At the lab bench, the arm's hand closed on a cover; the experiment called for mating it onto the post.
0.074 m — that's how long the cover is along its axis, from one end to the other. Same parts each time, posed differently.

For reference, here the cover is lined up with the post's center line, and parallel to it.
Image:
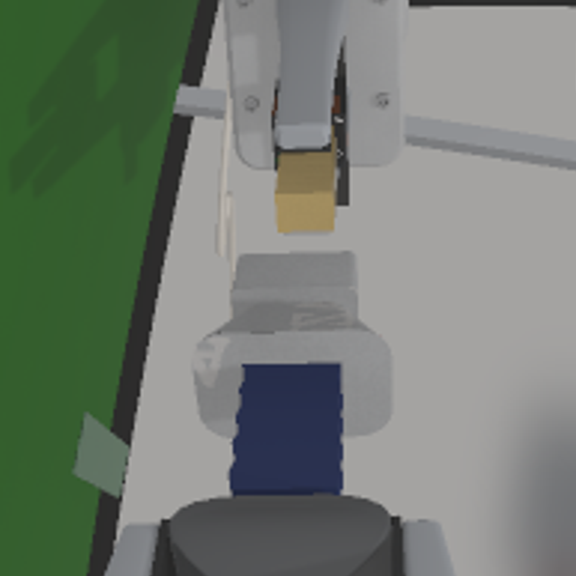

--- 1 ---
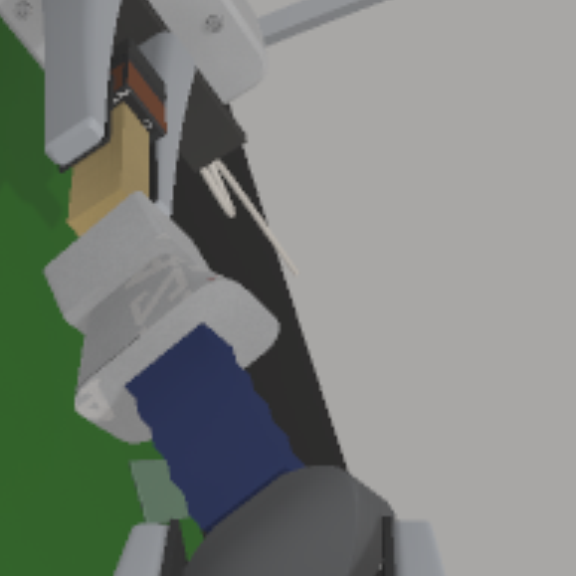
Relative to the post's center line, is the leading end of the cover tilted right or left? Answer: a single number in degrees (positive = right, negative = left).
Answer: -20

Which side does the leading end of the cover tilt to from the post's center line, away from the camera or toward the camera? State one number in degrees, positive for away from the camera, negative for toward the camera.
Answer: -6

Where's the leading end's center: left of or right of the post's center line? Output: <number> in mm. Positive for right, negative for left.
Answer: 2.0

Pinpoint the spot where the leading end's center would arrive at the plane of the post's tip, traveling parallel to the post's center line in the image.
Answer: [119, 215]

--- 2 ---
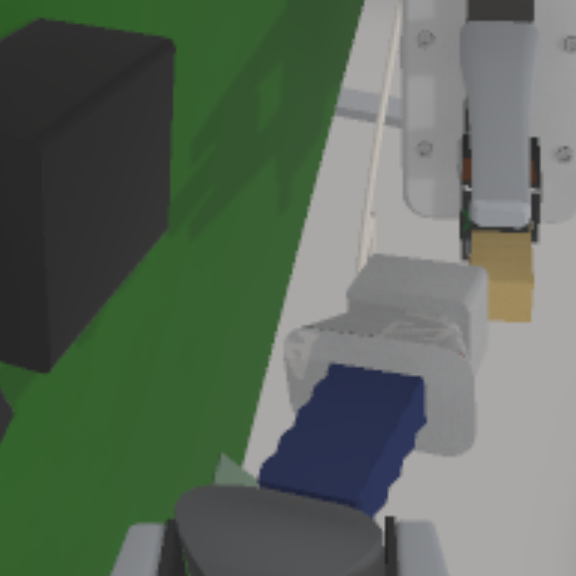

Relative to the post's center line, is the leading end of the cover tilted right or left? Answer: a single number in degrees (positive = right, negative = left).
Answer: 14

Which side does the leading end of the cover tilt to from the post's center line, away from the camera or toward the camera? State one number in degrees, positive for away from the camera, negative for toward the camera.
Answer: 0

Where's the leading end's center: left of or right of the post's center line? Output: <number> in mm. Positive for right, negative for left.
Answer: -13.0

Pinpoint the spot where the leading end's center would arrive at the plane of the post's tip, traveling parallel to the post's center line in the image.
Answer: [433, 269]

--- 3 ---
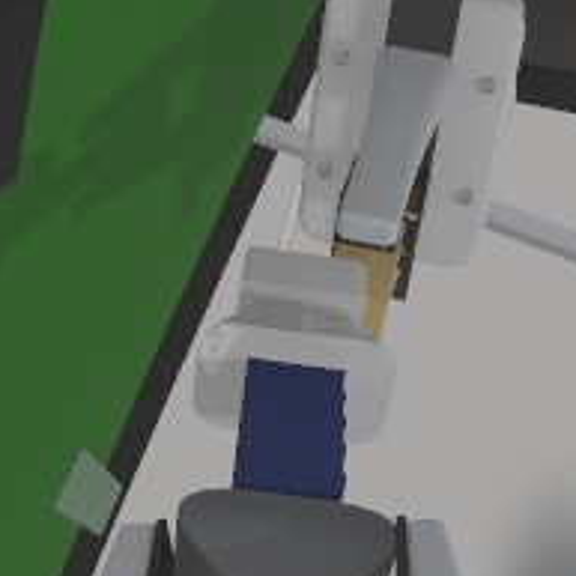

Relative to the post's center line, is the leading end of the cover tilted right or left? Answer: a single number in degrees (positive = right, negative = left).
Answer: -10

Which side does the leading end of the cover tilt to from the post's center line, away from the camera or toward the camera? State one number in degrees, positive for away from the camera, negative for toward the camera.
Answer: -1

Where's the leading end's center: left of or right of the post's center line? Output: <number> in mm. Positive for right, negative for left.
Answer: -10.1

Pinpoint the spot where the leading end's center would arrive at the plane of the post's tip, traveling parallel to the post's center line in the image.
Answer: [301, 289]

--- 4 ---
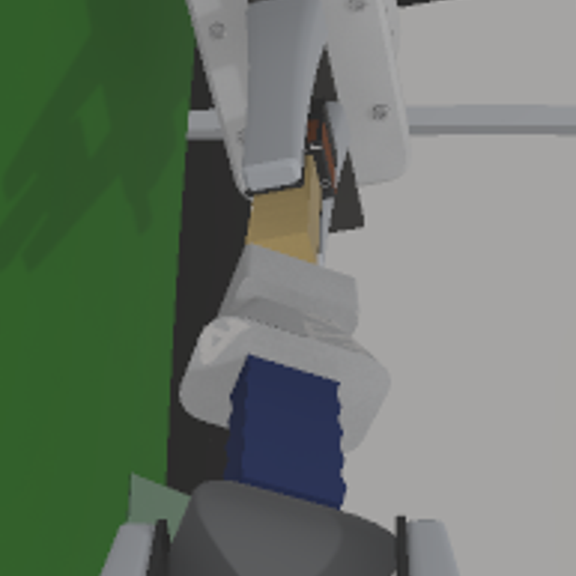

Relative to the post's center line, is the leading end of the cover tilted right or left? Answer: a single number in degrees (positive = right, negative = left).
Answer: -2

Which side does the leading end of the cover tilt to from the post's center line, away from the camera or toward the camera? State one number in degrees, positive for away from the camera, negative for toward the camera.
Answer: 1

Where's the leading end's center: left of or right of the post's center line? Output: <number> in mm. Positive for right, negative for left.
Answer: 1.5

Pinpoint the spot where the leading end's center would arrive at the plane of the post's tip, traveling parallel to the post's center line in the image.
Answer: [289, 261]

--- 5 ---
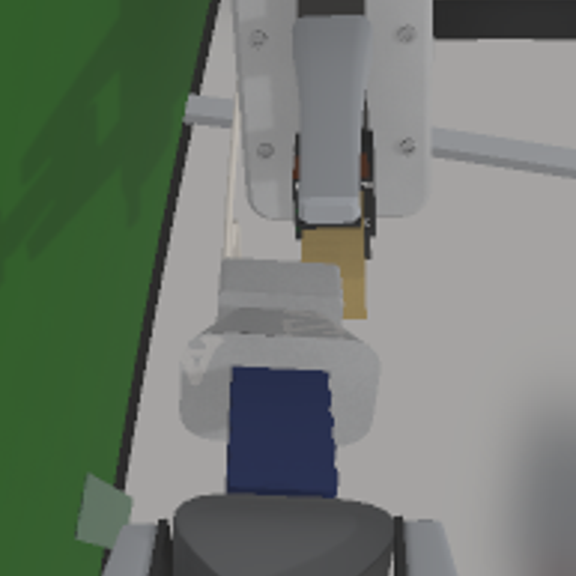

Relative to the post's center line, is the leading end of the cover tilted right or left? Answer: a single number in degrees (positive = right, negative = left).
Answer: -3

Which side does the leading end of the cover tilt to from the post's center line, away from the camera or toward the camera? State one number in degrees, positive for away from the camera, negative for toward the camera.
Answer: 2

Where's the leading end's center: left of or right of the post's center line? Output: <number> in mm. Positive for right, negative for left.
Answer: -10.3

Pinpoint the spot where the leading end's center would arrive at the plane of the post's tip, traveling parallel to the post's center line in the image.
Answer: [278, 293]

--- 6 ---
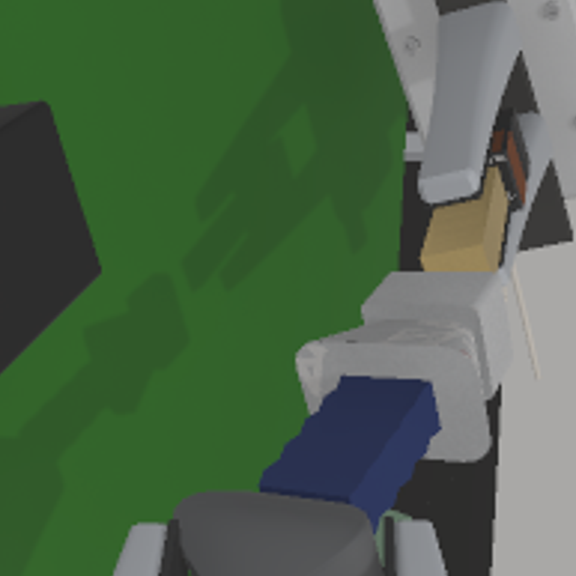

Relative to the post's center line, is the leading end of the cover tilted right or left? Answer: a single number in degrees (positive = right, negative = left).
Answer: 13

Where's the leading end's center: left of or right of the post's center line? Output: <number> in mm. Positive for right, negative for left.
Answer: 0.8

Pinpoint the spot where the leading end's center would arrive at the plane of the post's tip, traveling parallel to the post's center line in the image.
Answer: [460, 279]

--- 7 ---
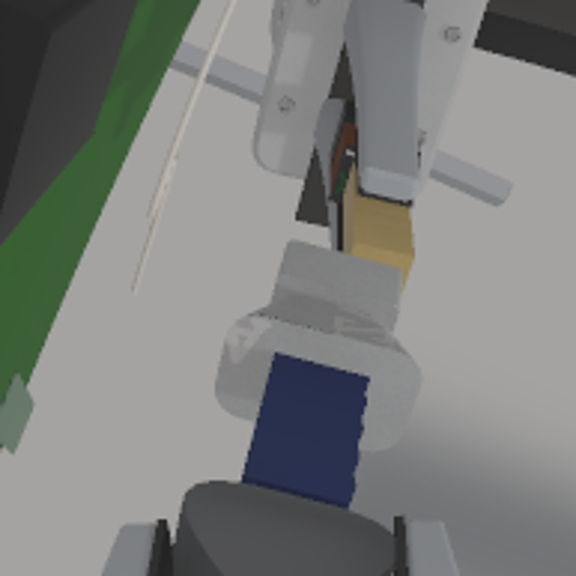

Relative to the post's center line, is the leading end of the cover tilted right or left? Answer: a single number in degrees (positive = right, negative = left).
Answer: 5

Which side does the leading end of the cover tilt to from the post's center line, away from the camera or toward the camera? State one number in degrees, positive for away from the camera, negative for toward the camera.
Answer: 1

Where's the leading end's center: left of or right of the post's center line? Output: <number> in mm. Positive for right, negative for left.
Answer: -8.3

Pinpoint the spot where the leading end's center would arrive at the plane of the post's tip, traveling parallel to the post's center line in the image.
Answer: [335, 252]
